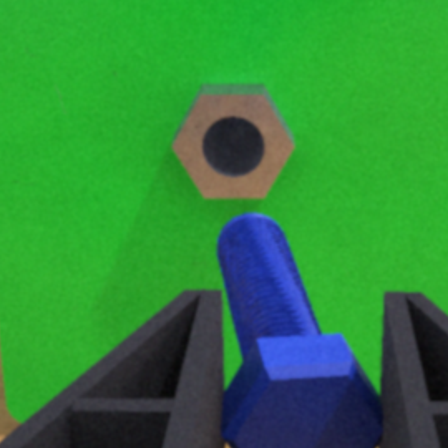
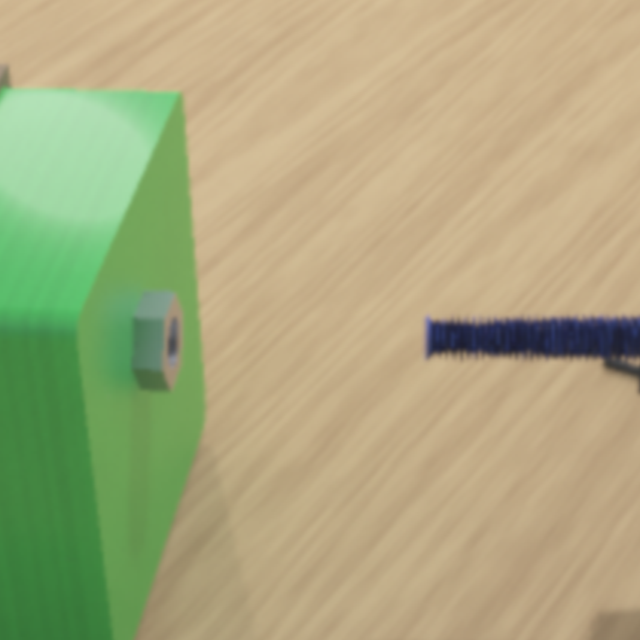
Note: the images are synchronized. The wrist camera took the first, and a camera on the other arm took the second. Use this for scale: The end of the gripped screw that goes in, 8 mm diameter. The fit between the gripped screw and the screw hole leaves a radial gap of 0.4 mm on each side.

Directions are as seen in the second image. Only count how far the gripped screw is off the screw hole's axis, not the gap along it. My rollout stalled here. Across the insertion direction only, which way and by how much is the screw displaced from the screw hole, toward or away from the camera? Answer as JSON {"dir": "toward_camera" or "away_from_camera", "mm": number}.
{"dir": "away_from_camera", "mm": 1}
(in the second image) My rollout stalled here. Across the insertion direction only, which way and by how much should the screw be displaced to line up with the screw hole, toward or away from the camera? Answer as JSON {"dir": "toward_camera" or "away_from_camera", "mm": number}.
{"dir": "toward_camera", "mm": 1}
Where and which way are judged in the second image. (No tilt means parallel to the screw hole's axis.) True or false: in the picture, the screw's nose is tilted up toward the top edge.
False
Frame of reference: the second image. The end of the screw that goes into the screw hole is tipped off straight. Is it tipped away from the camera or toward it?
toward
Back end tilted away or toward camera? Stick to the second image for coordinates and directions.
away
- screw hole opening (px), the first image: (233, 147)
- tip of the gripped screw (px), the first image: (251, 245)
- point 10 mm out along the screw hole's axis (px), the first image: (232, 169)
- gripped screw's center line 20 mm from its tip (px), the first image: (274, 320)
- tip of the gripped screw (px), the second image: (425, 338)
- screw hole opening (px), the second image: (173, 342)
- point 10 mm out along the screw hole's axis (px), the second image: (230, 345)
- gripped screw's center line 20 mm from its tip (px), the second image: (547, 338)
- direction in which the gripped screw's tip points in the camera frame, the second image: [-0.99, -0.01, 0.14]
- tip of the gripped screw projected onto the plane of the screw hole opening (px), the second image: (175, 325)
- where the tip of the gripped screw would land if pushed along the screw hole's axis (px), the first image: (250, 134)
